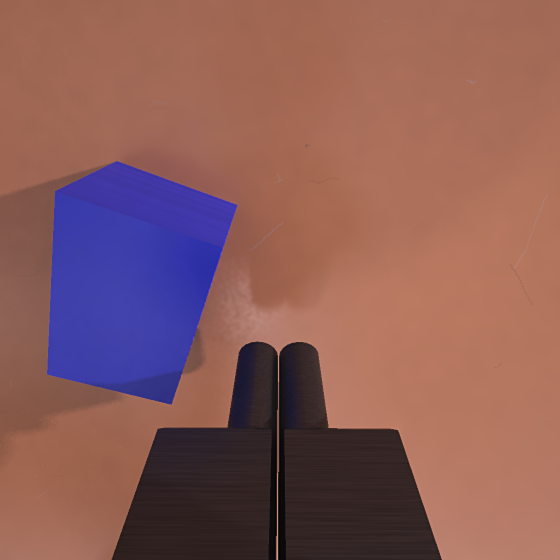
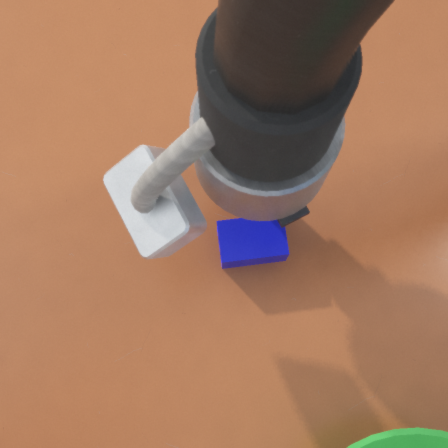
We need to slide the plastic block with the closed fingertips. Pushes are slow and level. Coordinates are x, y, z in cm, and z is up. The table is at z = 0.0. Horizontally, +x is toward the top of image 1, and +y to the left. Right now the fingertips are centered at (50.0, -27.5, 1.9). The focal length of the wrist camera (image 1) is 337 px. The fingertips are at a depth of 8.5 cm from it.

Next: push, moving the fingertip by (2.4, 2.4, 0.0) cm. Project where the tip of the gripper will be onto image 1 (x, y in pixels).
(167, 288)

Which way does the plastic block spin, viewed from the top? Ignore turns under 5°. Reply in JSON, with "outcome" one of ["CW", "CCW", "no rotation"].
{"outcome": "CCW"}

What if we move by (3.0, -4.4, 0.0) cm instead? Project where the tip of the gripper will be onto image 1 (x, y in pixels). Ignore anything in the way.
(492, 260)
